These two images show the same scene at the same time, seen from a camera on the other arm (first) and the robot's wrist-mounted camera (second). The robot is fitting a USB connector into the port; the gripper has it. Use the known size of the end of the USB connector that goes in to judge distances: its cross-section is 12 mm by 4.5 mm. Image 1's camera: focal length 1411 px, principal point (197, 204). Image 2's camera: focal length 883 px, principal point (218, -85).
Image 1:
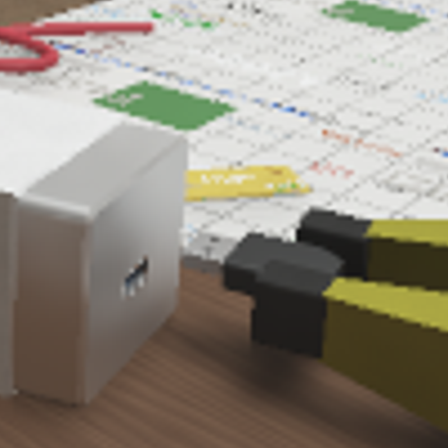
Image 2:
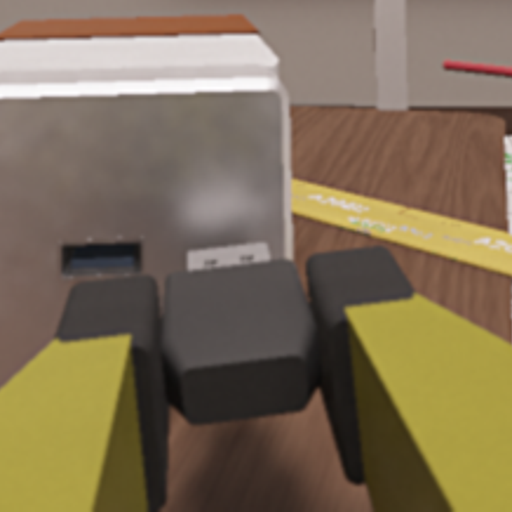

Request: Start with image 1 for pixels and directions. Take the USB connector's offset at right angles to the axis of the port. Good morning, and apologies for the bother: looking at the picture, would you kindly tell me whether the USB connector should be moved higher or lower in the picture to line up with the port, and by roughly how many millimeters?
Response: Lower, by 9.7 mm

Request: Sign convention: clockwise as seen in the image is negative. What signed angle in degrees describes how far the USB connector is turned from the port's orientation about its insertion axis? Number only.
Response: 5

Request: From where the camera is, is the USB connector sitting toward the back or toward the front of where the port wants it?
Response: back
